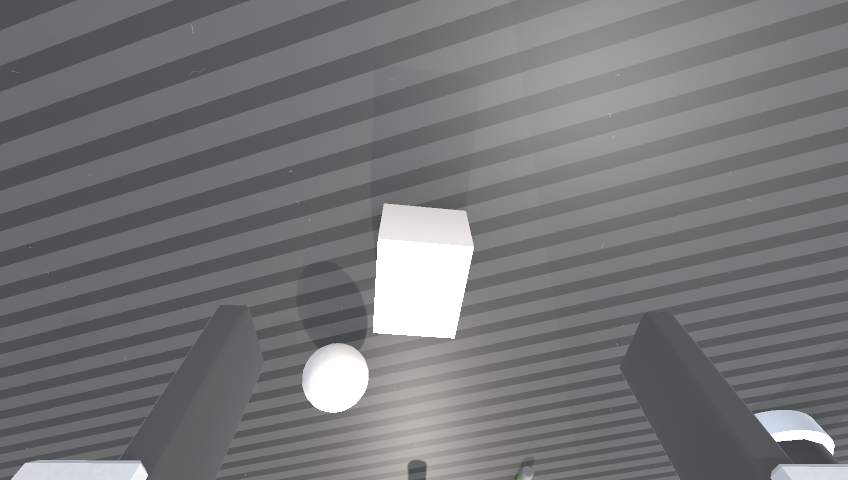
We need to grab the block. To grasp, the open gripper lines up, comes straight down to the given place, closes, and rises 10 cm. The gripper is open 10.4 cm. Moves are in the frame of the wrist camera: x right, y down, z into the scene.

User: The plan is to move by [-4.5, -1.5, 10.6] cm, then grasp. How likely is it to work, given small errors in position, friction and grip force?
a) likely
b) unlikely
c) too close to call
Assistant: b
